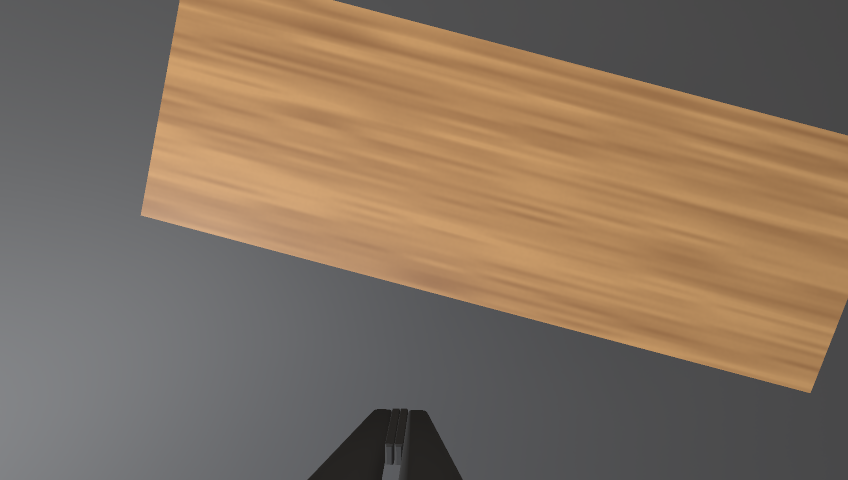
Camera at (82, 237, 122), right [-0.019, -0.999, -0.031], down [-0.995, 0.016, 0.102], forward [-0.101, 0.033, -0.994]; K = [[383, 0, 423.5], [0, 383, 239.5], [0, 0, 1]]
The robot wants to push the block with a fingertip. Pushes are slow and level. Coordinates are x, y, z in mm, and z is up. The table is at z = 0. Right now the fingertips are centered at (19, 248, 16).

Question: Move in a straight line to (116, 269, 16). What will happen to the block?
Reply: It slides, and turns clockwise by about 35° (seen from above).

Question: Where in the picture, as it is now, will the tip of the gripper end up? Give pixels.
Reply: (312, 74)

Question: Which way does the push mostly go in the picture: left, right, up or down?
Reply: up

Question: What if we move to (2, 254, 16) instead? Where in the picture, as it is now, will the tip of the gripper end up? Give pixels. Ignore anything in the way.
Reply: (380, 469)

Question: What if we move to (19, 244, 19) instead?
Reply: (414, 424)
